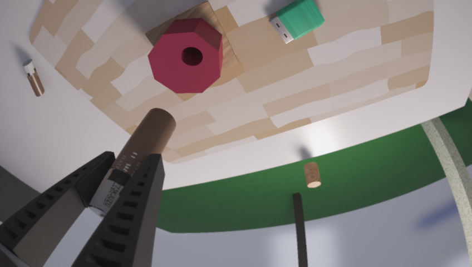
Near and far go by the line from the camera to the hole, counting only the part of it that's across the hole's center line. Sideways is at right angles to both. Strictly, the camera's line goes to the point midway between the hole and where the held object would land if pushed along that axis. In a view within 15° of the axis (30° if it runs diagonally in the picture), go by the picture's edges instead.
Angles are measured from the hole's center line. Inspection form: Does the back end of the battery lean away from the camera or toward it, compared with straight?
The back end leans 2° toward the camera.
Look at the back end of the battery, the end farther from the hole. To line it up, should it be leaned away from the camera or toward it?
Away
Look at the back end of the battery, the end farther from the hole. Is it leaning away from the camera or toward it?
Toward it
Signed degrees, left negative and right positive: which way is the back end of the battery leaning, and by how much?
-11°
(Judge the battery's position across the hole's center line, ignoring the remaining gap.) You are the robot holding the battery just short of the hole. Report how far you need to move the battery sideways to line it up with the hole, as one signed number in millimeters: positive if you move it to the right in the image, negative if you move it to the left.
+4.6 mm
